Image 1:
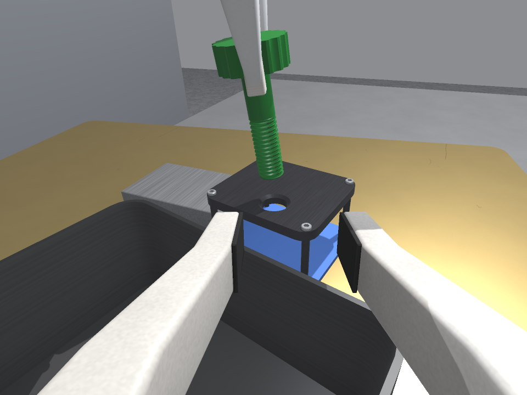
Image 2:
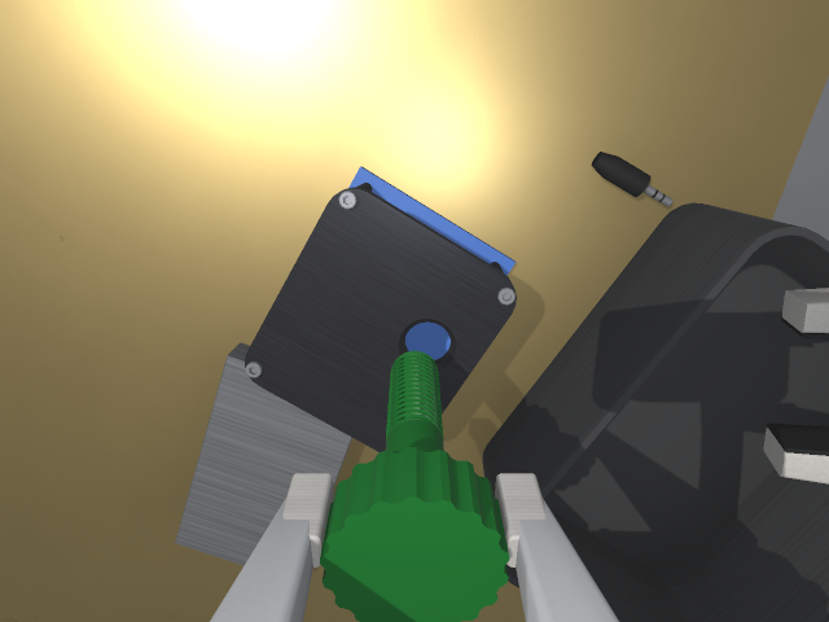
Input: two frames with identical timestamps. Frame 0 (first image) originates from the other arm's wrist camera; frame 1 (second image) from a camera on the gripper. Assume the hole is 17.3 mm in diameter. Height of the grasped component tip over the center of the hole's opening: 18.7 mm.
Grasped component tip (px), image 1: (271, 174)
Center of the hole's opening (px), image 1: (274, 202)
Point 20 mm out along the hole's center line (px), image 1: (273, 174)
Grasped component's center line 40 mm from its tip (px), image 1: (261, 113)
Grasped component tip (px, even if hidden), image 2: (414, 370)
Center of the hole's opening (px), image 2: (427, 346)
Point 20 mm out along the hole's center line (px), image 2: (425, 367)
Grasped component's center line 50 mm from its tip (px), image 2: (414, 471)
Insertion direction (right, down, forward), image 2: [0.05, -0.30, 0.95]
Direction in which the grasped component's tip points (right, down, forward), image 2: [0.00, -0.41, 0.91]
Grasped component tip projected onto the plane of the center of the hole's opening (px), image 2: (417, 350)
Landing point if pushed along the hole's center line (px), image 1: (272, 199)

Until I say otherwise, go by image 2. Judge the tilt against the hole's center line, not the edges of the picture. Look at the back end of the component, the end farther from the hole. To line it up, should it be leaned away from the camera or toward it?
Toward it

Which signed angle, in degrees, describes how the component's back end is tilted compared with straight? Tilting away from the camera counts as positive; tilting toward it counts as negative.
+7°

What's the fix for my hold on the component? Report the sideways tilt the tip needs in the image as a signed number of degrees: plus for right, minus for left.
3°

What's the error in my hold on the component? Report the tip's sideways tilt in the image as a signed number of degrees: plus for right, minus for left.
-3°

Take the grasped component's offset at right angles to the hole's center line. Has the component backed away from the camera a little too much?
Yes
